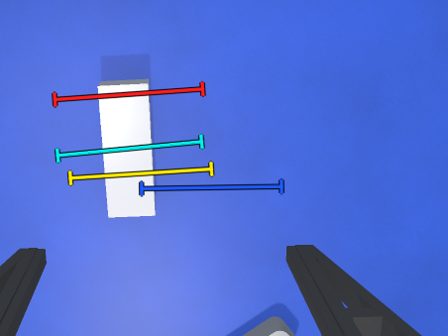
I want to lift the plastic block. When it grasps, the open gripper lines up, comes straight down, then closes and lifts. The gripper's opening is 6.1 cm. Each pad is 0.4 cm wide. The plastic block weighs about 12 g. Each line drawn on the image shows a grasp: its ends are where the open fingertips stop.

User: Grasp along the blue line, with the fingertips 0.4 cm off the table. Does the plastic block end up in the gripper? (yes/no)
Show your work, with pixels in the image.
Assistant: Open fingertips: (141, 188) and (281, 186)
Way in: a finger hits the plastic block at (136, 191).
Answer: no
